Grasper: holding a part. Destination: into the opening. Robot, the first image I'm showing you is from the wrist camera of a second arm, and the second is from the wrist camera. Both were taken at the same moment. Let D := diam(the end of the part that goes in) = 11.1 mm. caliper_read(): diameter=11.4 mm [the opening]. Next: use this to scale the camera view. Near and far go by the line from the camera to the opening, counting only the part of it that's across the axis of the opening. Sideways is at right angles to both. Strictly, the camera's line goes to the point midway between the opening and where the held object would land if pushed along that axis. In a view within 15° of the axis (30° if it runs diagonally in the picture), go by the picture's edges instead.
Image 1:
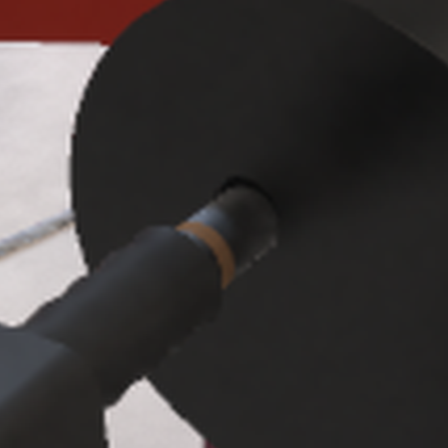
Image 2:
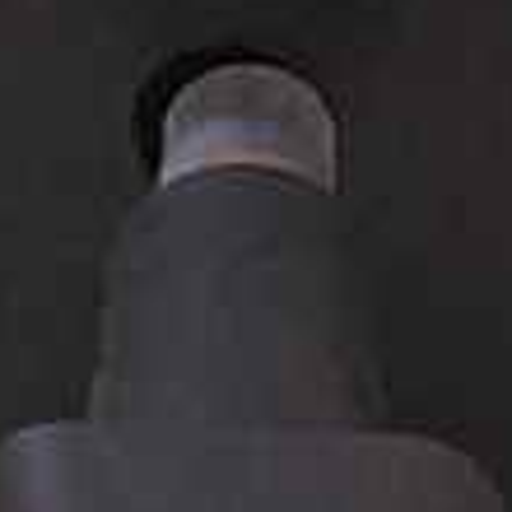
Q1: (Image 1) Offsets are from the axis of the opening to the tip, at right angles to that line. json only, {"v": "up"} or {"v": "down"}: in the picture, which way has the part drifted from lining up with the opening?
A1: {"v": "down"}
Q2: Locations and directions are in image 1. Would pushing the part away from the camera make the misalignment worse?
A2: No
